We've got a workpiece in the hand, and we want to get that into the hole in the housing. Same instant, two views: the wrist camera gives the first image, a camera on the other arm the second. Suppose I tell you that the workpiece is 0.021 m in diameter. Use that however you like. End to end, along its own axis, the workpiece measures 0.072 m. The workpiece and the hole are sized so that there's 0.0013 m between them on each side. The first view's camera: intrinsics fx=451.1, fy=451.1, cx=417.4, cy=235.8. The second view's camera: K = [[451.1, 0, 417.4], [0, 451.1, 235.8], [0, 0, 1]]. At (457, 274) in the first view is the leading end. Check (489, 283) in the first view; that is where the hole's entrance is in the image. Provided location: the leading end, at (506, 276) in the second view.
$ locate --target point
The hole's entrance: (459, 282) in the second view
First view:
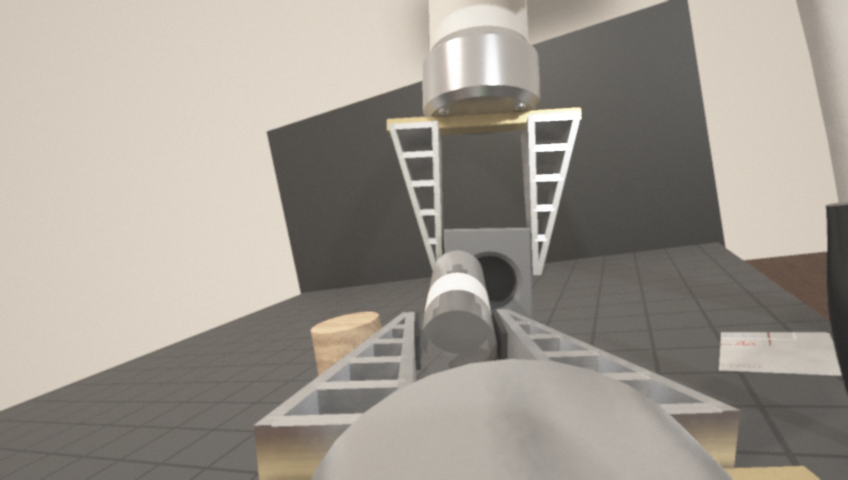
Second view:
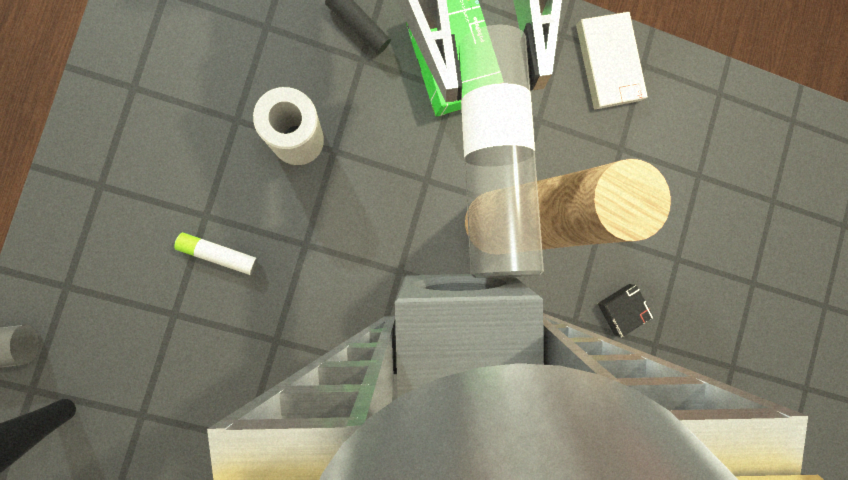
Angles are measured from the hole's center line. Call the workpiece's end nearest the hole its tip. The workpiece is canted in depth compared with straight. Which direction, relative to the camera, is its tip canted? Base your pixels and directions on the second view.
Toward the camera
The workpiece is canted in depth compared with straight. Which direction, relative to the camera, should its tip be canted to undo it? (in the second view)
Away from the camera
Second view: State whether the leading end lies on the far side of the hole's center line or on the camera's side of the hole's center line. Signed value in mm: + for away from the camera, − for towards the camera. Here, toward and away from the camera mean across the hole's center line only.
-3
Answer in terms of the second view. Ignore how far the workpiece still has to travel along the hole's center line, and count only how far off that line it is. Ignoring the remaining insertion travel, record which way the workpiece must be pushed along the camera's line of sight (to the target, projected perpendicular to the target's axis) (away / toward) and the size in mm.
Away, 3 mm
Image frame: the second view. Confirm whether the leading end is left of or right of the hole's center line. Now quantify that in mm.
right, 14 mm
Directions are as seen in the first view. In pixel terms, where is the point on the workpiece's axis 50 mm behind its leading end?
(457, 316)
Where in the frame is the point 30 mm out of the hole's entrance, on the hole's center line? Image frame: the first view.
(493, 292)
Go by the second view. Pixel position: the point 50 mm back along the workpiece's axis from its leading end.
(496, 112)
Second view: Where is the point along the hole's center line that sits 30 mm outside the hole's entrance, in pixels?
(457, 183)
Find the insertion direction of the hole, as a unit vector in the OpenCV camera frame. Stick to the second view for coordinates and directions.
[0.03, 1.00, 0.06]
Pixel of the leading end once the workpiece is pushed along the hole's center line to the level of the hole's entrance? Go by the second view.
(507, 283)
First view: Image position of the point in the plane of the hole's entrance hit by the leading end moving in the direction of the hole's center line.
(457, 273)
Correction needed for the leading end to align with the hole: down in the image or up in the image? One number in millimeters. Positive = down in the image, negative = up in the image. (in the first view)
4
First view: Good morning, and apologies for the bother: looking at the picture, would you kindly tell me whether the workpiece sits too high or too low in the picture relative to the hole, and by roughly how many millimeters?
Too high, by 4 mm
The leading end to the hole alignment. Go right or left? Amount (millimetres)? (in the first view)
right, 14 mm
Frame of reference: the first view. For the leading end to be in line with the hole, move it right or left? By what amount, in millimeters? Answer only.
right, 14 mm
